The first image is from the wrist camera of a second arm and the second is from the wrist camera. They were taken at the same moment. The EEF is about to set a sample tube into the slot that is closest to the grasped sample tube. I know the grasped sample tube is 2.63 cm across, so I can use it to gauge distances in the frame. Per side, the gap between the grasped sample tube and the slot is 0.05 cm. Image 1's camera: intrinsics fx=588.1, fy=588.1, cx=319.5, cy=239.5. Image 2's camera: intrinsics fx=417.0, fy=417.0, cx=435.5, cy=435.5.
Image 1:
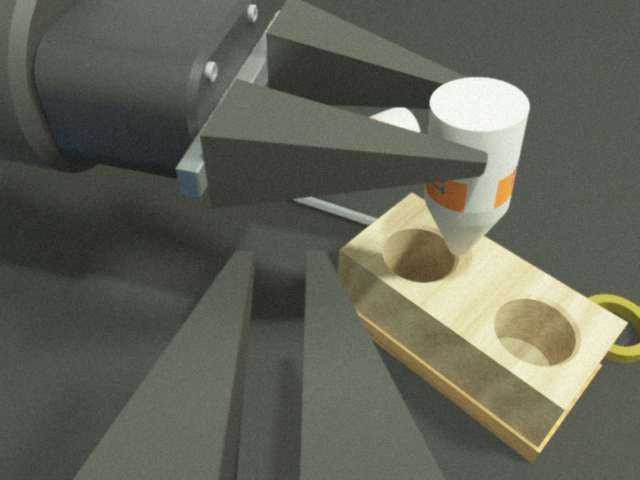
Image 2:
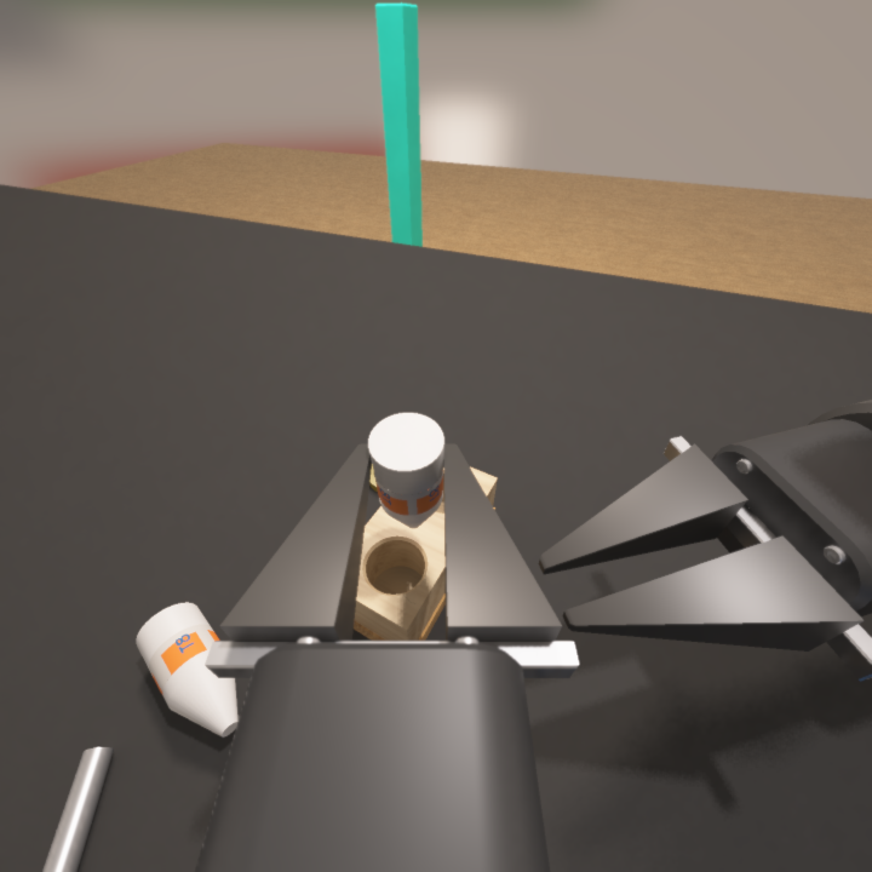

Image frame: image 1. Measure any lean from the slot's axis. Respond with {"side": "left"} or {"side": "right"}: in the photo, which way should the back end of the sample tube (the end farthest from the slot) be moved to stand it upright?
{"side": "right"}
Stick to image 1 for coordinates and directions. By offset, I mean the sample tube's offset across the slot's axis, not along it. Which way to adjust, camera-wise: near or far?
Far.
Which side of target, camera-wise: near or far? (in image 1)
Near.
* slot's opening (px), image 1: (419, 252)
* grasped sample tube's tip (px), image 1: (458, 248)
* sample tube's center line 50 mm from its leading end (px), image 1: (475, 128)
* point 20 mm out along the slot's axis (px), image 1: (427, 214)
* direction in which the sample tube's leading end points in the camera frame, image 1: [0.07, 0.70, 0.71]
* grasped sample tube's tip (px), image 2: (413, 522)
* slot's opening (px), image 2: (395, 564)
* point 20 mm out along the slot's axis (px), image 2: (392, 540)
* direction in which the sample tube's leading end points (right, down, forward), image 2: [0.00, 0.65, 0.76]
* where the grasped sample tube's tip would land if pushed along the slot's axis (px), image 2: (414, 540)
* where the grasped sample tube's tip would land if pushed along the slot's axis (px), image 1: (450, 276)
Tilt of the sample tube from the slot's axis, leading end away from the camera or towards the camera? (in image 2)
away
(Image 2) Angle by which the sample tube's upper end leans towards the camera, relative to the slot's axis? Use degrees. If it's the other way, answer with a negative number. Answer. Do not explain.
6
